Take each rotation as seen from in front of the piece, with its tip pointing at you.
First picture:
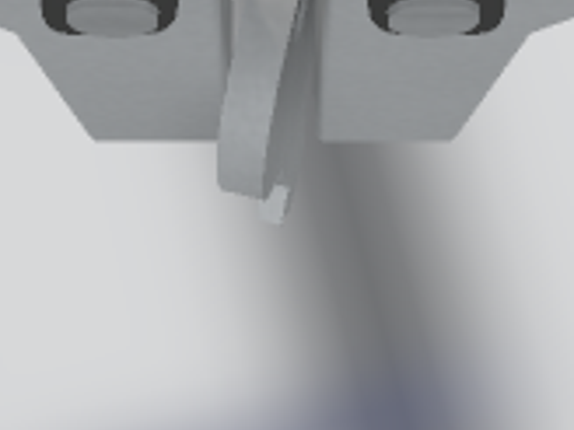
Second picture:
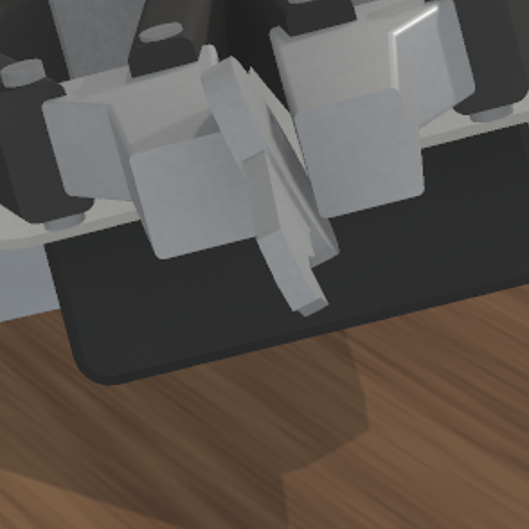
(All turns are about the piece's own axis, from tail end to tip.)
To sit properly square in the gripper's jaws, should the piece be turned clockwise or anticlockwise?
clockwise
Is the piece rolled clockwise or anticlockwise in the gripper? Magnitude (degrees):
anticlockwise, 15 degrees
